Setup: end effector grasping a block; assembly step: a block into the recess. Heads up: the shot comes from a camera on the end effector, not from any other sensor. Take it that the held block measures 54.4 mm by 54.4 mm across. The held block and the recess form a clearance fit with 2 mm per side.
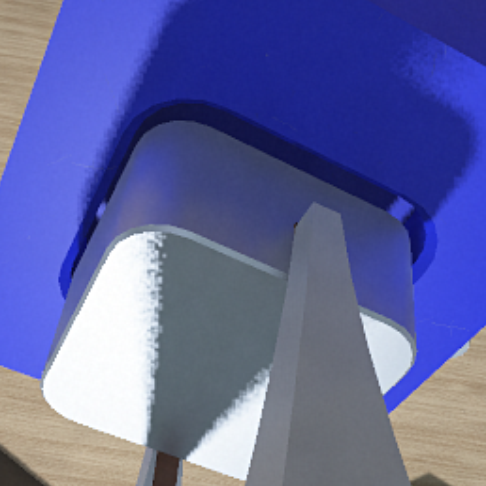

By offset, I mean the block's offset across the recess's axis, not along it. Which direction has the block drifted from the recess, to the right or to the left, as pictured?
It has drifted to the left.
